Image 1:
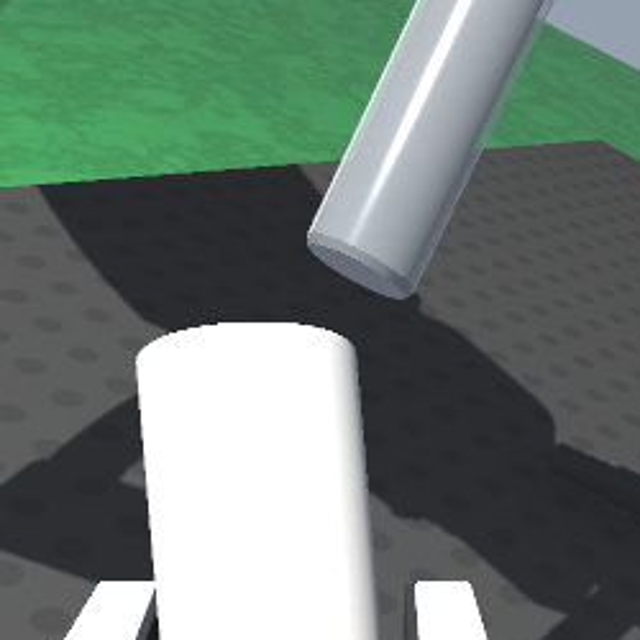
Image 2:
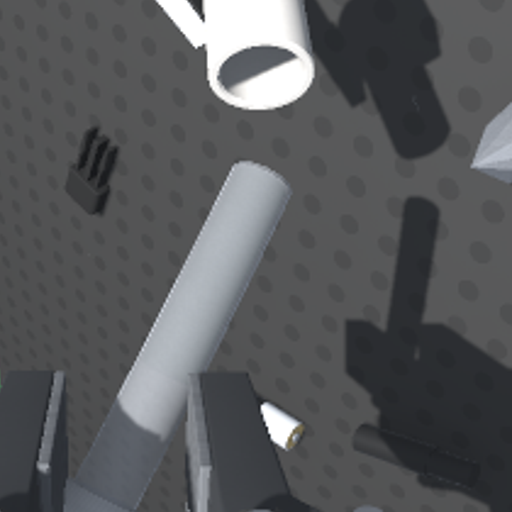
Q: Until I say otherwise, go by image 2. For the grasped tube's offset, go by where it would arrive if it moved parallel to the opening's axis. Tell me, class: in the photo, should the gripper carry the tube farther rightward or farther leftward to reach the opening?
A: It should carry it farther rightward.
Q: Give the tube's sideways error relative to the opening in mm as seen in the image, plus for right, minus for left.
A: -1.7 mm
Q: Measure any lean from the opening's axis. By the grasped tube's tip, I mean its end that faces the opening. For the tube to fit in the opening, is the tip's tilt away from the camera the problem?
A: No
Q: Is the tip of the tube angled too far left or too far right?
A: Too far right
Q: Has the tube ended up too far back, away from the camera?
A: Yes
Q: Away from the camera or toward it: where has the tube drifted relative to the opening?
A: Away from it
